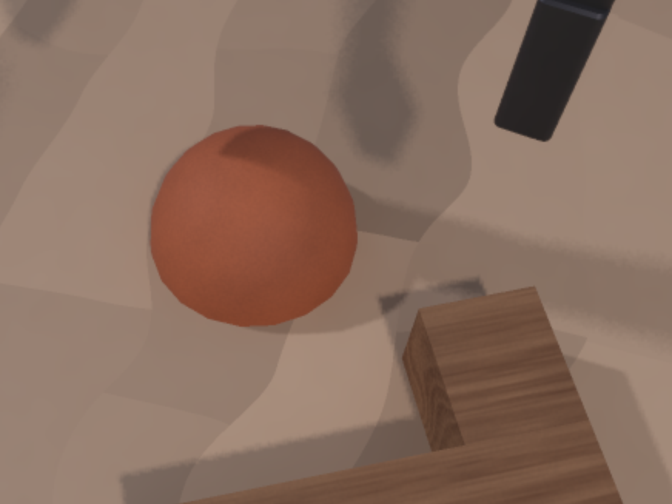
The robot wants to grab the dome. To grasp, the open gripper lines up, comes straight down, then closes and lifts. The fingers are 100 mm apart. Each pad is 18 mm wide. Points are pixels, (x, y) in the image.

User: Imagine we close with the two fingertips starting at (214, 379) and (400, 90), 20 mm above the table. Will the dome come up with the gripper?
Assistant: No
